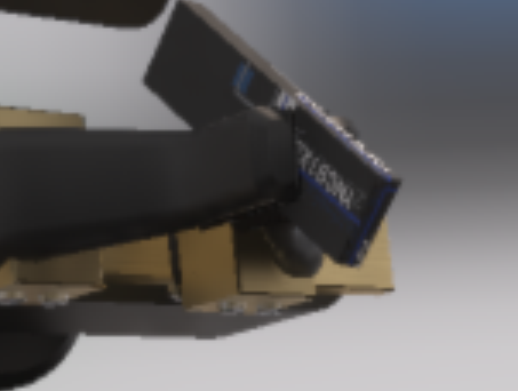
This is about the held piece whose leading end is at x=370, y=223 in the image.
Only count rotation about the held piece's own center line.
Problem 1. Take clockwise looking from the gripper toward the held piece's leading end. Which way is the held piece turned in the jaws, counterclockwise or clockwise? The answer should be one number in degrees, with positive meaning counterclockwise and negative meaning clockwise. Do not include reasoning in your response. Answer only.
6
